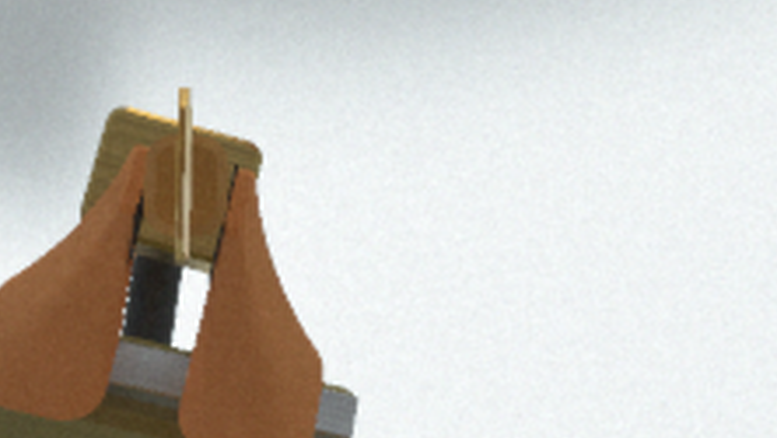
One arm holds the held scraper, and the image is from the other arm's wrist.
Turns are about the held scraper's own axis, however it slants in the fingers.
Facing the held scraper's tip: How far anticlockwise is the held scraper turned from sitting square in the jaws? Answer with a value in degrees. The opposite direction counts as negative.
11.8
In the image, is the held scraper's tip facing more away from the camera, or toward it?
toward
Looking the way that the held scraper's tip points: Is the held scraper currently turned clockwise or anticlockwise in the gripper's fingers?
clockwise
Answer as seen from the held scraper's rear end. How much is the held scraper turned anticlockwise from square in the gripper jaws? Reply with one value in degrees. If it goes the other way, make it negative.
-11.8
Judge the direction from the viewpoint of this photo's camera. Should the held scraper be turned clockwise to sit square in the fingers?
yes
